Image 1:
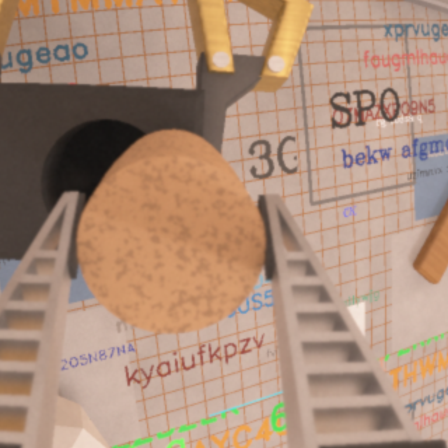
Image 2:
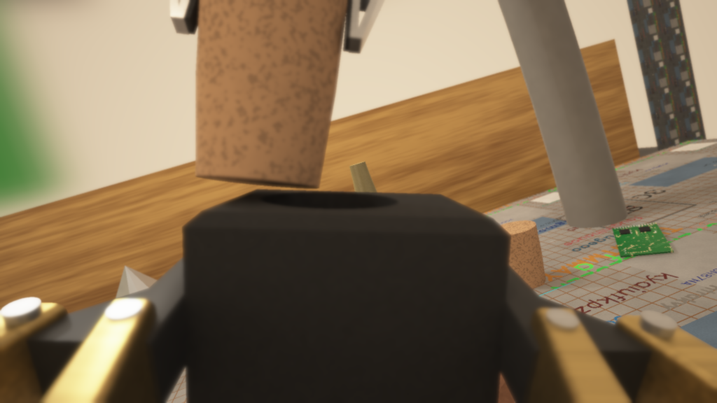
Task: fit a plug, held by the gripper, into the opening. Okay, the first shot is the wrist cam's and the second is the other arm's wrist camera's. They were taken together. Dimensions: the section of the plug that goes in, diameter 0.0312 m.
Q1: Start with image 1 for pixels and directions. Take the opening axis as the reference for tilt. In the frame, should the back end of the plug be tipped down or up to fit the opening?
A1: up

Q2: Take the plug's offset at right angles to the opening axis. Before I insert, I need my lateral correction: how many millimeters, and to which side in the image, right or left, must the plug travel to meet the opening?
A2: 16.2 mm, left

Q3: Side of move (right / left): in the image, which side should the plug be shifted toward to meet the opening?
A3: Left

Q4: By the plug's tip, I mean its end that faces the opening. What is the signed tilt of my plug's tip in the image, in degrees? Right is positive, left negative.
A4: 3.7°

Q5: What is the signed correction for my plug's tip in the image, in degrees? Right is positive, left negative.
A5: -3.7°

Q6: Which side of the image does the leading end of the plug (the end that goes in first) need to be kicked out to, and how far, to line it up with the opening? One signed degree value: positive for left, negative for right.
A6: 3.7°
